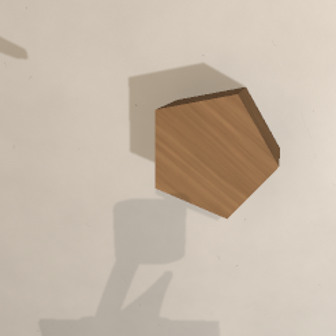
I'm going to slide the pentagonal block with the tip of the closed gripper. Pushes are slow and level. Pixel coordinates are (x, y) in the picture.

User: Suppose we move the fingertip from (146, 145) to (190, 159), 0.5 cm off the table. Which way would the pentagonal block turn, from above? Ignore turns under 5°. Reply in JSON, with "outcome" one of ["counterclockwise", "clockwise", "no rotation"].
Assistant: {"outcome": "counterclockwise"}
